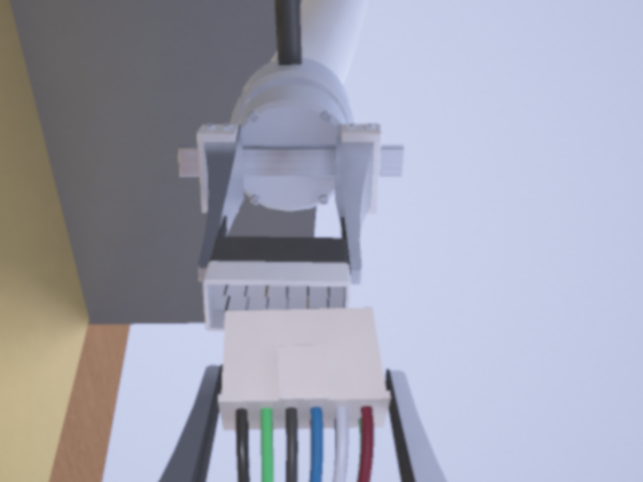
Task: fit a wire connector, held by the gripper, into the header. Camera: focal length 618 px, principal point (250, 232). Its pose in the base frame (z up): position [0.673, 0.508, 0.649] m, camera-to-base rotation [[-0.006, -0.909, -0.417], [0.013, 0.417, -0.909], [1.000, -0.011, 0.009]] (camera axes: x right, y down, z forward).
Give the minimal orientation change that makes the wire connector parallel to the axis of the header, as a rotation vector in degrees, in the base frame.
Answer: [-4, -2, -22]
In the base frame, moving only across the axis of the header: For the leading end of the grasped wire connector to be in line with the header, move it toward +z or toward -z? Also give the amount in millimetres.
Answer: 6 mm -z
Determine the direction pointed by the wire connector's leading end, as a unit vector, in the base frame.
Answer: [0.38, -0.93, 0.02]
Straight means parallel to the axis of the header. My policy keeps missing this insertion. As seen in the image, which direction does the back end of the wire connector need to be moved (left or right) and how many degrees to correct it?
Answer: Left, 5 degrees
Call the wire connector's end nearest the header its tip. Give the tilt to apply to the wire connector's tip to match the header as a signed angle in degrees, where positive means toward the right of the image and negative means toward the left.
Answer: +5°
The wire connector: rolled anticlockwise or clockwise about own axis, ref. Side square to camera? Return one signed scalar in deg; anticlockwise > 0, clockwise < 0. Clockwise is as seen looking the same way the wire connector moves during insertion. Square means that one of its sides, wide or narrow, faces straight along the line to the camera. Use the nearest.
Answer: -3
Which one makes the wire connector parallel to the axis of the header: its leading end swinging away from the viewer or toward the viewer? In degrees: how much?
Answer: 22 degrees away
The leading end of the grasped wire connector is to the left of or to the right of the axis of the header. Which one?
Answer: Right
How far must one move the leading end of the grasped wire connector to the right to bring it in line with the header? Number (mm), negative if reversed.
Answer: -6
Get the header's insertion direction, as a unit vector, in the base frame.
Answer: [0.00, -1.00, 0.10]
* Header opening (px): (276, 308)
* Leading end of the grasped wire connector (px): (298, 324)
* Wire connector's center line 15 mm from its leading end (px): (301, 372)
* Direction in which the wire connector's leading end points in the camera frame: [0.00, -0.73, 0.68]
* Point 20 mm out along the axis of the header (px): (272, 349)
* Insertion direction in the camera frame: [0.08, -0.42, 0.91]
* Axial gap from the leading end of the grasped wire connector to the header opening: 8 mm
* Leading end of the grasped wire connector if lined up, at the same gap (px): (275, 323)
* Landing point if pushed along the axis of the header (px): (298, 308)
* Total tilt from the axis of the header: 23 degrees
